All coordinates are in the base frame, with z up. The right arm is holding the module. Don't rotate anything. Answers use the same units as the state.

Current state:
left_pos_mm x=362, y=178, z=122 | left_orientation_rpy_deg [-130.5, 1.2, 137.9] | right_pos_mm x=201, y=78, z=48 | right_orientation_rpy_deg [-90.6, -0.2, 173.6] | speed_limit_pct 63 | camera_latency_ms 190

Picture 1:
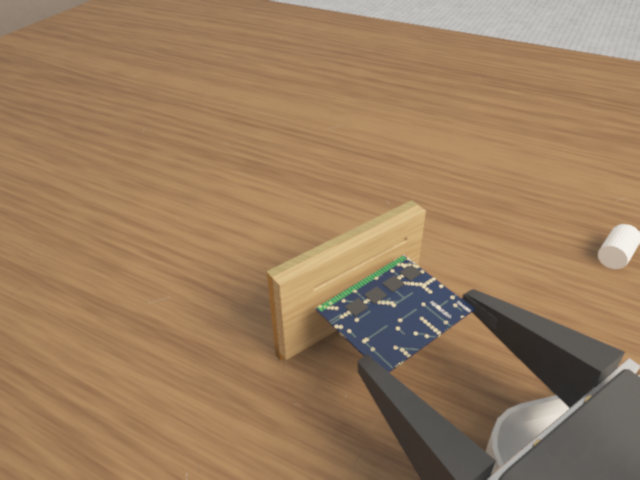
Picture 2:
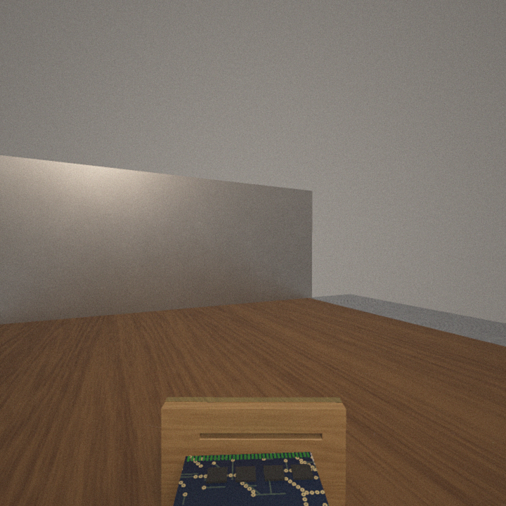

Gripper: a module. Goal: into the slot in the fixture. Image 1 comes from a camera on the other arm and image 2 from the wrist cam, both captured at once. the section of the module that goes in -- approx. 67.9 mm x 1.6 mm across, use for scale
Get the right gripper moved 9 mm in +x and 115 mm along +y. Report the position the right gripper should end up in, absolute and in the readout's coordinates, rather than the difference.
x=210, y=193, z=48
